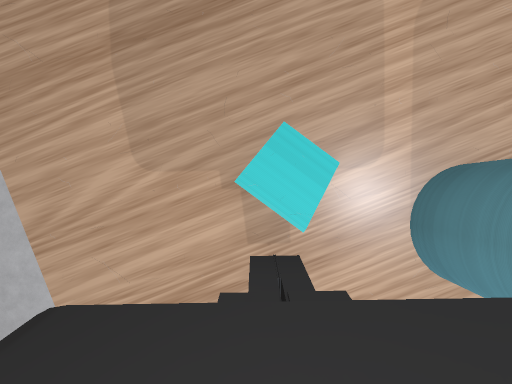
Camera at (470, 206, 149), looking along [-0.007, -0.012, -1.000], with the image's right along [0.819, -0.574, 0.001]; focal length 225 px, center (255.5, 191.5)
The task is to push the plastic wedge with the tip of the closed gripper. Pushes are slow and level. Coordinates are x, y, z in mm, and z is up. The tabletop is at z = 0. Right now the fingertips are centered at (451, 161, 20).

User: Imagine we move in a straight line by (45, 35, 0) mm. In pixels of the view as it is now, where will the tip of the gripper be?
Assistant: (303, 177)

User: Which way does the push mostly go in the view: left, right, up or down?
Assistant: up

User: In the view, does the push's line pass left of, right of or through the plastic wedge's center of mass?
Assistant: Right of it

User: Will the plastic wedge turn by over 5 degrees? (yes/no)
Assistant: yes
